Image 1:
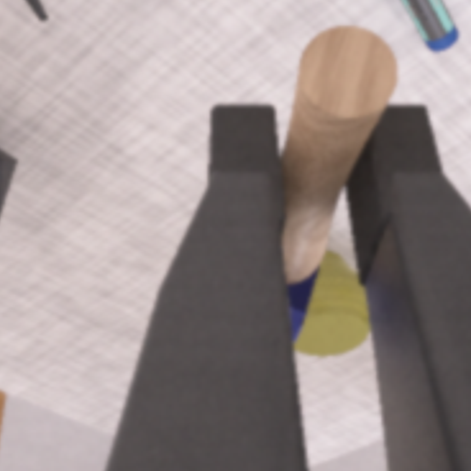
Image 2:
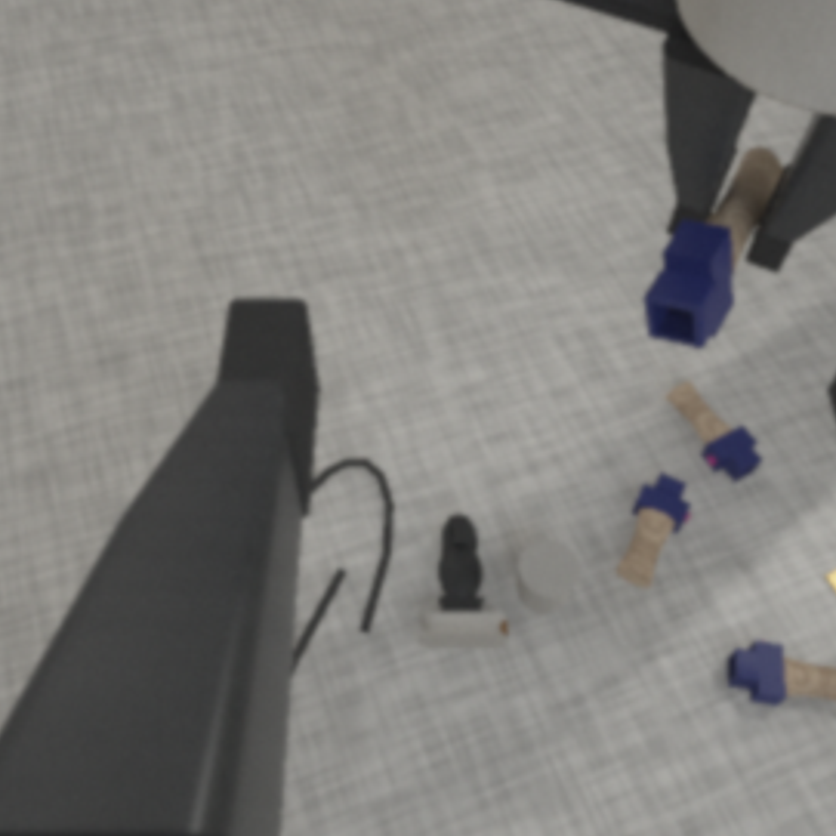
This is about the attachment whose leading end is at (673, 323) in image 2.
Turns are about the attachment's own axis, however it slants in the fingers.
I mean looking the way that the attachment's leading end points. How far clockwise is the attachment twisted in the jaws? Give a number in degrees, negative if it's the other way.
19
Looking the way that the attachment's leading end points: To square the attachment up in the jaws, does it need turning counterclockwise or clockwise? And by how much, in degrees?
19° counterclockwise
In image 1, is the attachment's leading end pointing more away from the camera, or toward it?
Away
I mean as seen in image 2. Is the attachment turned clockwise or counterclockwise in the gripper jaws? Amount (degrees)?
19° counterclockwise
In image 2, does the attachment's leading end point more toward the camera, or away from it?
Toward
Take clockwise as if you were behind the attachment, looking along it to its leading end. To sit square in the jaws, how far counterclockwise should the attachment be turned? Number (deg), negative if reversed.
19
